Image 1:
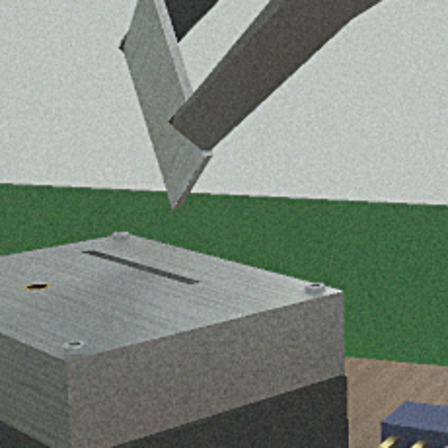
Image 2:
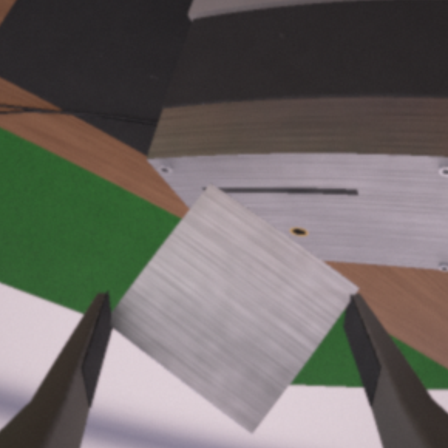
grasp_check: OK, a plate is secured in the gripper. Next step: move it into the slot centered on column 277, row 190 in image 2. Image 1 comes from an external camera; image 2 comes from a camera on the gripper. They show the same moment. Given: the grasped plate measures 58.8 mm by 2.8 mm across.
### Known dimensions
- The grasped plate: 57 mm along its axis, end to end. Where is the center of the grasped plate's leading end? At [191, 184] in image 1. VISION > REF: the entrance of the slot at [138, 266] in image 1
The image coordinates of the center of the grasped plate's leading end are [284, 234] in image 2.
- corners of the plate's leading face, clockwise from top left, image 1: [204, 157], [213, 155], [180, 208], [172, 210]
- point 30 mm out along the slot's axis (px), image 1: [133, 168]
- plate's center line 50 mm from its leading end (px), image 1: [143, 33]
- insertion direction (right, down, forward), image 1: [0.02, 0.98, 0.19]
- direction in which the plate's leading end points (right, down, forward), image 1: [0.31, 0.94, -0.16]
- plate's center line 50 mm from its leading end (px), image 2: [190, 360]
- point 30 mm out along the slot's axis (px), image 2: [262, 264]
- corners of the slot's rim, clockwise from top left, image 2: [201, 187], [357, 189], [358, 195], [205, 193]
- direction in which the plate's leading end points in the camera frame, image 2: [0.60, -0.80, 0.03]
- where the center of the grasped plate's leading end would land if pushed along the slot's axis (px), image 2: [295, 170]
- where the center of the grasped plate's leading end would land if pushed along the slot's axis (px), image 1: [194, 264]
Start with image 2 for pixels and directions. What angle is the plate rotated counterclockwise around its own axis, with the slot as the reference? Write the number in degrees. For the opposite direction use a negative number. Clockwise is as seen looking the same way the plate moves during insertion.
-22
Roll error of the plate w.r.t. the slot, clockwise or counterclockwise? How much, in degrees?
clockwise, 22°
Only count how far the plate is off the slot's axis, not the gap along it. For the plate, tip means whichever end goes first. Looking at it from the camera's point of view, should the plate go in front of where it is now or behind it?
behind
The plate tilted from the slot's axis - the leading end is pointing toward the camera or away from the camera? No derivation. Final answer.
toward
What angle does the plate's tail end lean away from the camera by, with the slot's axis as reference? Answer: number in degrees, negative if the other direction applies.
10
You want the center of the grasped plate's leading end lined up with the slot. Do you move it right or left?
left
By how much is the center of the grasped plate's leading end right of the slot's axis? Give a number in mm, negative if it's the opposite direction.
5.2
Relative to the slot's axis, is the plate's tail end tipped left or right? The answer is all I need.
left
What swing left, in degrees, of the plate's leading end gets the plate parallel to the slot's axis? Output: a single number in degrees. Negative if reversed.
25
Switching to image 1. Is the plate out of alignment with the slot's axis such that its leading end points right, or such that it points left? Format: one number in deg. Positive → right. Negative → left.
14
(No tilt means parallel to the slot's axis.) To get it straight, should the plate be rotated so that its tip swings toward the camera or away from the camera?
Away from the camera
